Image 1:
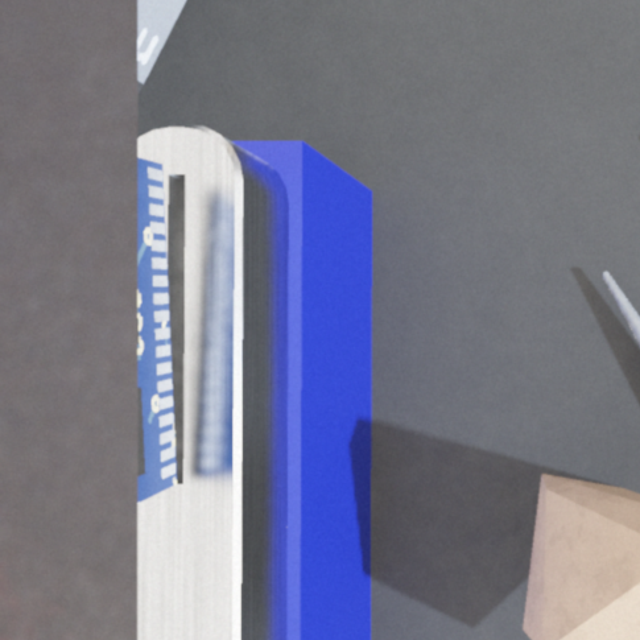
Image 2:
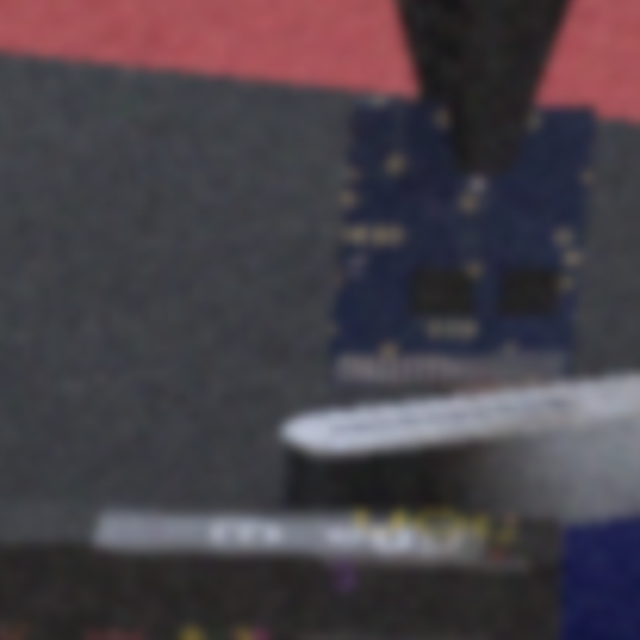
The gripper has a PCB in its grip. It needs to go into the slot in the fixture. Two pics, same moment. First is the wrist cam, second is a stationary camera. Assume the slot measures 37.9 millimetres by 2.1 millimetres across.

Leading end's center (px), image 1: [163, 326]
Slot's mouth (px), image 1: [175, 328]
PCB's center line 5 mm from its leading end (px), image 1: [143, 328]
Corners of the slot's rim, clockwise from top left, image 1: [168, 174], [185, 174], [183, 484], [166, 484]
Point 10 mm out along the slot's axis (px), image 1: [131, 323]
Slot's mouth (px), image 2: [452, 416]
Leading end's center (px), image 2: [450, 381]
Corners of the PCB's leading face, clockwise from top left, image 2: [327, 381], [565, 378], [569, 381], [331, 384]
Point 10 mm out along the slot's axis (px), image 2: [453, 350]
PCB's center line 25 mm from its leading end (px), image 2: [466, 211]
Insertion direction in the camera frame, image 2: [-0.05, 0.94, 0.34]
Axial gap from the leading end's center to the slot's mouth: 5.0 mm
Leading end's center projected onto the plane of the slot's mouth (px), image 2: [449, 413]
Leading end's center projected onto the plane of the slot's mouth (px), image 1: [184, 328]
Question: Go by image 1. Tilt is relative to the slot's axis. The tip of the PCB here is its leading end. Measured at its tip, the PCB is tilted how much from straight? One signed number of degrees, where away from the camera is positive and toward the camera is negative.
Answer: +4°
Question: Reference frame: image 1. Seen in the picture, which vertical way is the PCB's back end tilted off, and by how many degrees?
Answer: Down, 6°
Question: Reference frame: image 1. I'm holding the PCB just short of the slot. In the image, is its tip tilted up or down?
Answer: Up
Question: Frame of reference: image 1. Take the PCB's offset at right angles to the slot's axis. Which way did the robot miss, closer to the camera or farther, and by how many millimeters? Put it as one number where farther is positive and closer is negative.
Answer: -1.0 mm
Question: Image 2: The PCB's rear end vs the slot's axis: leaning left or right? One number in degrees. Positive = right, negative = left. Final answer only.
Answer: 4
